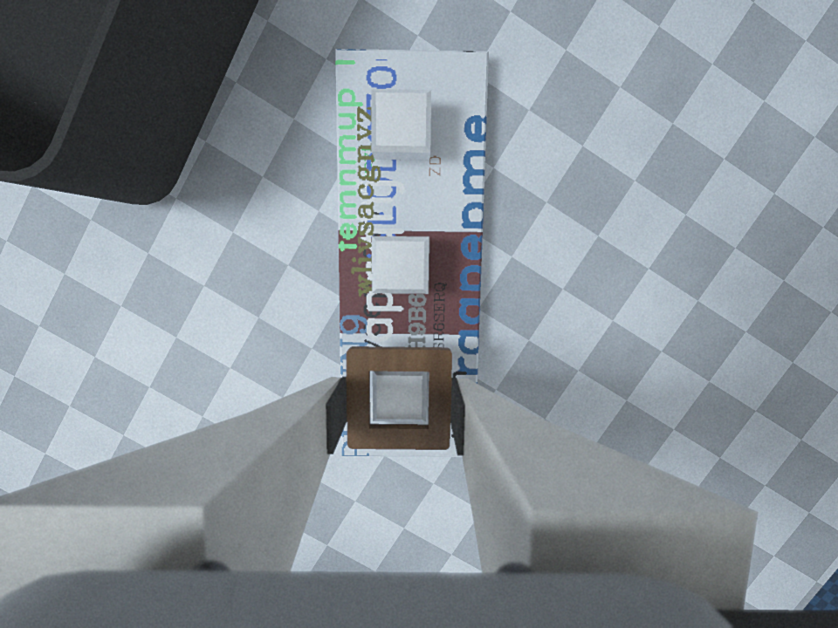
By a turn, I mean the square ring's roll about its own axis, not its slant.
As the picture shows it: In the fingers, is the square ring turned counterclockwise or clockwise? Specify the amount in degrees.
0°
